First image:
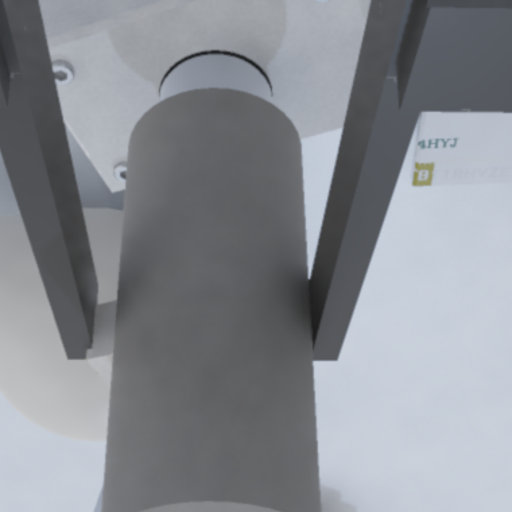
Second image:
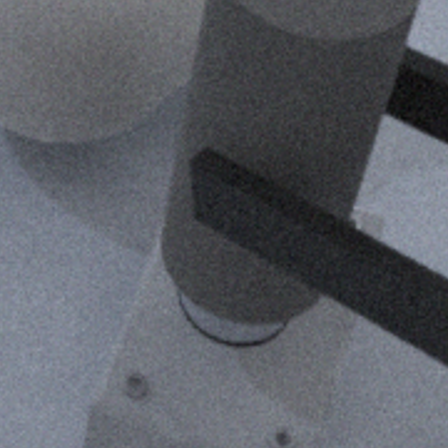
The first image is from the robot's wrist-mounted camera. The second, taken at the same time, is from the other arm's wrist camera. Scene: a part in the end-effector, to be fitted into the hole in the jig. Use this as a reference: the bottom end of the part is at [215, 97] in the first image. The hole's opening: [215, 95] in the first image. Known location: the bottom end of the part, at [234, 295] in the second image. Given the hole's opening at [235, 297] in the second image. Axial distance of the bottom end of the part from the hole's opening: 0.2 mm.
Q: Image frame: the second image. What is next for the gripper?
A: It's lined up and straight, so slide it straight in.
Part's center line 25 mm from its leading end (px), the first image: [214, 209]
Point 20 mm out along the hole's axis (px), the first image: [216, 184]
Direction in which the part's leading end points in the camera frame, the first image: [0.00, -0.83, 0.56]
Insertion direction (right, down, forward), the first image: [-0.01, -0.83, 0.56]
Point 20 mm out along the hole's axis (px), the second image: [252, 228]
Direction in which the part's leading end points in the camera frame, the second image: [-0.01, 0.70, 0.71]
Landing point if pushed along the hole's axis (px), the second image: [234, 296]
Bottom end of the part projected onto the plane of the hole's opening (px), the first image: [215, 96]
